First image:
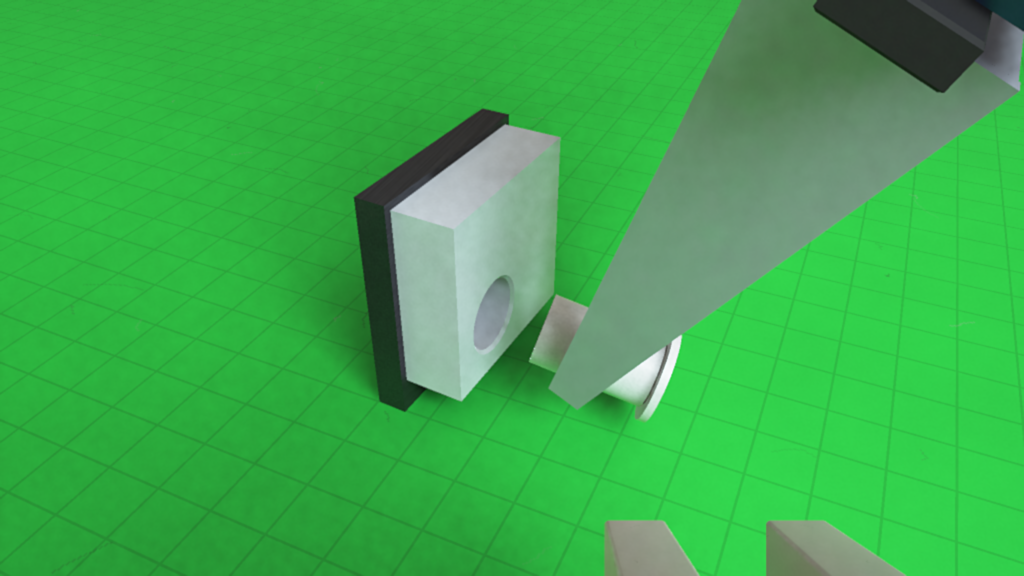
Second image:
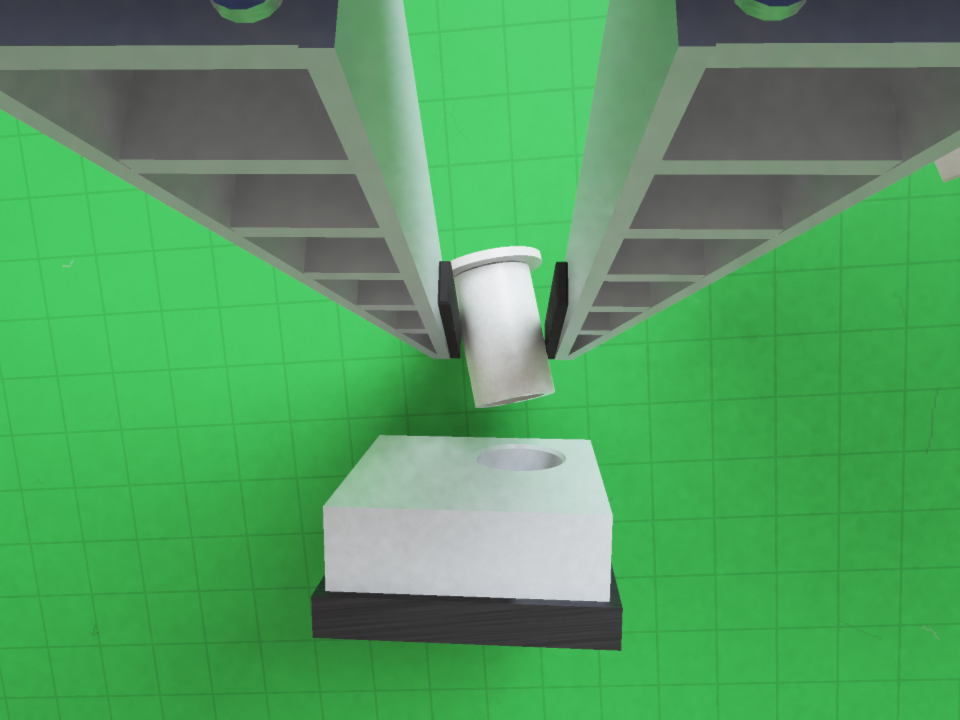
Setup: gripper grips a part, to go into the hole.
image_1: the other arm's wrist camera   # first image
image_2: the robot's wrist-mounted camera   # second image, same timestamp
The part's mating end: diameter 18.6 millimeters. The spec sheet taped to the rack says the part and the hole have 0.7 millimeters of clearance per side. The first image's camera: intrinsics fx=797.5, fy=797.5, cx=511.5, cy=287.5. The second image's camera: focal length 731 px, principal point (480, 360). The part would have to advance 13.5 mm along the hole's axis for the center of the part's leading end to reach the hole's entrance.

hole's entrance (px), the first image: (494, 314)
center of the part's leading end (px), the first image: (542, 328)
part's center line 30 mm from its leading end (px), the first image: (651, 372)
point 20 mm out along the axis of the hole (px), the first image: (563, 338)
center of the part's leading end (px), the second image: (515, 399)
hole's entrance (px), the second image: (519, 456)
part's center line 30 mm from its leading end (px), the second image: (490, 275)
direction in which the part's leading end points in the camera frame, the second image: [0.19, 0.97, -0.13]
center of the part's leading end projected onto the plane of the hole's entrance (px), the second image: (514, 456)
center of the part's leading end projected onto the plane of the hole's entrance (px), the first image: (496, 312)
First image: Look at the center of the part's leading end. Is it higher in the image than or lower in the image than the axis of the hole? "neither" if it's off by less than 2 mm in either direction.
neither
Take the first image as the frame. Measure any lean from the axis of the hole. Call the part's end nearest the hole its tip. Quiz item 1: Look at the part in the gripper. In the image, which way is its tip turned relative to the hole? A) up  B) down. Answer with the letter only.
A
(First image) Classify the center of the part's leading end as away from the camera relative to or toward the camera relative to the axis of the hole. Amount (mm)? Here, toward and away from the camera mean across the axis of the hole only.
away, 0.8 mm
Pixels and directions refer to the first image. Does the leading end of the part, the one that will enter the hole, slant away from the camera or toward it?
toward
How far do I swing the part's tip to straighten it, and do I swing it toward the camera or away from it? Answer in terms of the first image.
20°, away from the camera
